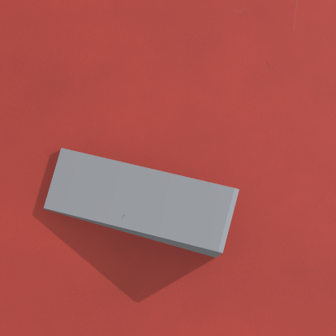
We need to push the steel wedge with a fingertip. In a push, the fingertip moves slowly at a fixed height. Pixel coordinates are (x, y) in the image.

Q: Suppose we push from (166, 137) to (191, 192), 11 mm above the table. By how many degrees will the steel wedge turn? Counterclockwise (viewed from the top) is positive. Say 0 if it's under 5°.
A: -18
